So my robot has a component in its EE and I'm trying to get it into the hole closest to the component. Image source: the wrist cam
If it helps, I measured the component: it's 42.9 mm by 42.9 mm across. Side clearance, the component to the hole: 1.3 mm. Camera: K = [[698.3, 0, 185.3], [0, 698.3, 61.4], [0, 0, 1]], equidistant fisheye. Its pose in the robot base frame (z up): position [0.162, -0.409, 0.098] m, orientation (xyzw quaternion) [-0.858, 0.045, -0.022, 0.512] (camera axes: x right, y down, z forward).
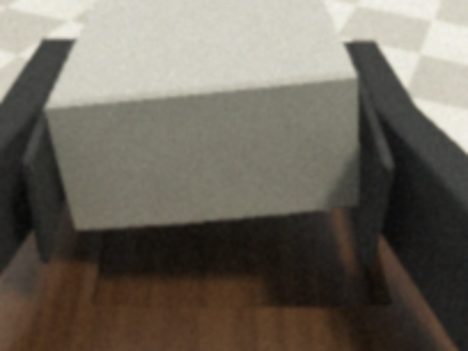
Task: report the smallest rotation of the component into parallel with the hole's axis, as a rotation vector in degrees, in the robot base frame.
[5, 7, 0]

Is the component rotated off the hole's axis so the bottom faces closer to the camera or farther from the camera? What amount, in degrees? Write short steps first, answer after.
If it were straight, the component would be seen about 55° from end-on
It's seen about 59° from end-on
Its rear end leans 59 - 55 = 4° farther from the camera, so its bottom points closer to the camera
Answer: 4 degrees closer

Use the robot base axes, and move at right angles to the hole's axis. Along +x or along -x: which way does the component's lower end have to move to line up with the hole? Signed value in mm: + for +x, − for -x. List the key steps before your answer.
Move right ≈ 3.5 mm, along [0.99, -0.16, 0.00]
Move farther from the camera ≈ -3.8 mm, along [0.16, 0.99, 0.00]
x: 3.5 × 0.99 + -3.8 × 0.16 = 2.9 mm
Answer: +2.9

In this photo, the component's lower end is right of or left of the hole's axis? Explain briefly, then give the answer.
Bottom at (216, 148), hole at (234, 207)
Gap along the axis ≈ 10.1 mm
Pushed straight in, it lands at (215, 193)
Its miss has a component of 19.2 px left
Scale that way ≈ 5.51 px/mm
Offset = 19.2 / 5.51 = 3.5 mm
Answer: left

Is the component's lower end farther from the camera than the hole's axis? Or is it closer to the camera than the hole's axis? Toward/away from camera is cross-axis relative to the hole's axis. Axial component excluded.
farther

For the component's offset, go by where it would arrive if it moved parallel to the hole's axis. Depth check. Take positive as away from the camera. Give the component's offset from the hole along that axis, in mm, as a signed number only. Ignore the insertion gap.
+3.8

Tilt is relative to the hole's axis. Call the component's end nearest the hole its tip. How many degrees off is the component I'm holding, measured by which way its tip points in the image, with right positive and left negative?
7°

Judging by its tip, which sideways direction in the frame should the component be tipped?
Left

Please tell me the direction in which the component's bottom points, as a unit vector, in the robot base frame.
[0.11, -0.08, -0.99]

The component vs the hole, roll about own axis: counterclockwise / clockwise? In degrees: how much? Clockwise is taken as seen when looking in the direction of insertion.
0 degrees

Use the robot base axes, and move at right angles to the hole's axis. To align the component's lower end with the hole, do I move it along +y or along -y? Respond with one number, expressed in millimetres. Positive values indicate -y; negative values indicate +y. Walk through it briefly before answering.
Move right ≈ 3.5 mm, along [0.99, -0.16, 0.00]
Move farther from the camera ≈ -3.8 mm, along [0.16, 0.99, 0.00]
y: 3.5 × -0.16 + -3.8 × 0.99 = -4.3 mm
Answer: +4.3

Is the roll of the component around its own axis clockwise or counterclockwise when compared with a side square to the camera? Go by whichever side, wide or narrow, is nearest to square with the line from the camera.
clockwise
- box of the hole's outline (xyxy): [90, 134, 380, 298]
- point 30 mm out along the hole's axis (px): (239, 59)
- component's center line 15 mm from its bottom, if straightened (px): (217, 74)
